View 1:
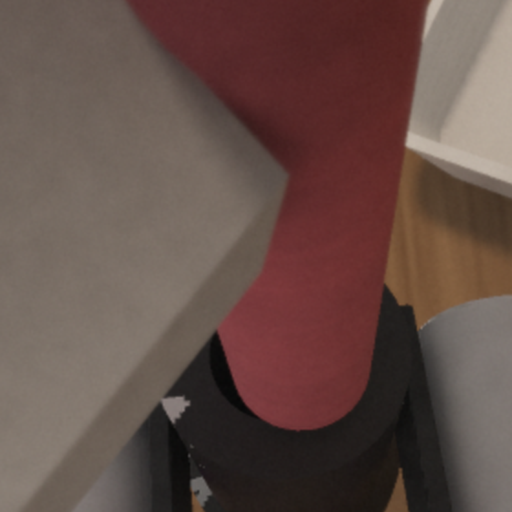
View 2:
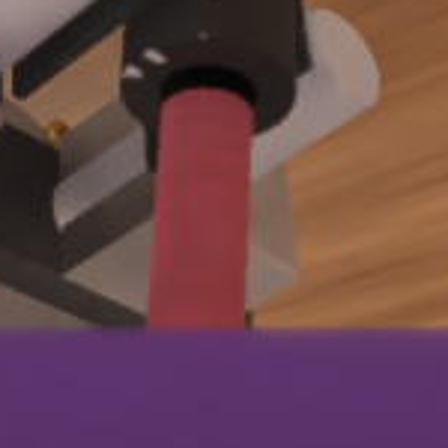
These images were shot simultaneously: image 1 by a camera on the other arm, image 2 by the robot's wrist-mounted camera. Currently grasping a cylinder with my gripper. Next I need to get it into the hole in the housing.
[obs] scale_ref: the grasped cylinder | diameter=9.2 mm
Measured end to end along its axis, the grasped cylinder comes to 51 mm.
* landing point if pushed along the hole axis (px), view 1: x=300, y=369
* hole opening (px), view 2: x=208, y=93
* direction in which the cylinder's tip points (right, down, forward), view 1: [0.14, 0.30, 0.94]
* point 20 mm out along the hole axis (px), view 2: x=203, y=268
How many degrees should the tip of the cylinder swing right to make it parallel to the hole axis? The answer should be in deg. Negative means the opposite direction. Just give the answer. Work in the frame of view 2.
-1.4
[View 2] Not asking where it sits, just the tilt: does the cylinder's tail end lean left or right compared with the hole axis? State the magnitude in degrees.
left, 1.4°
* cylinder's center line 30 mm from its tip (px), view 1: x=281, y=124
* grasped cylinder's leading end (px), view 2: x=207, y=115
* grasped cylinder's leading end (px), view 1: x=300, y=363
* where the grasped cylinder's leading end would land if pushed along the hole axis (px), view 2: x=207, y=104
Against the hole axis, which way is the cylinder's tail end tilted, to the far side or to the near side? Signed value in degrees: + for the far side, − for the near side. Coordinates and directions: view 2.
+0.8
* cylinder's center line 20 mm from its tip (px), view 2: x=197, y=290
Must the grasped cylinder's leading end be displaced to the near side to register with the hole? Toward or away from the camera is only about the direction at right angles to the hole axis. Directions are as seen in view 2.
yes
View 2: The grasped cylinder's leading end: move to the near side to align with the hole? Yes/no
yes
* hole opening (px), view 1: x=280, y=353
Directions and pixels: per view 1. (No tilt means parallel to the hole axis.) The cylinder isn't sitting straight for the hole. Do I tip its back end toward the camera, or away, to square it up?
Away
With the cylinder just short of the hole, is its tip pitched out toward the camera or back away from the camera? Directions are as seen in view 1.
Back away from the camera
